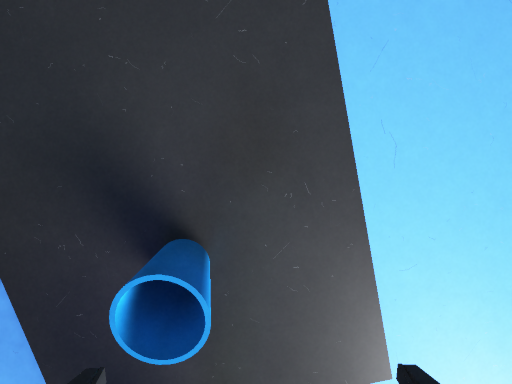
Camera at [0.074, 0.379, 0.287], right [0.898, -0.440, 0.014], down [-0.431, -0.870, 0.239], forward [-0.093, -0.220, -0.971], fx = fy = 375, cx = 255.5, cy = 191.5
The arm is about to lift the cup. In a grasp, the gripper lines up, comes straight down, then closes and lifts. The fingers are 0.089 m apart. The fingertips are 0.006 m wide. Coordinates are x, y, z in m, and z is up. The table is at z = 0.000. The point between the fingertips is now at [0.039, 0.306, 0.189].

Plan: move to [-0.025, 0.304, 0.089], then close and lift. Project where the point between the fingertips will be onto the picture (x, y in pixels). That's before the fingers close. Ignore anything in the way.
[154, 294]

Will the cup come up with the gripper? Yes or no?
No
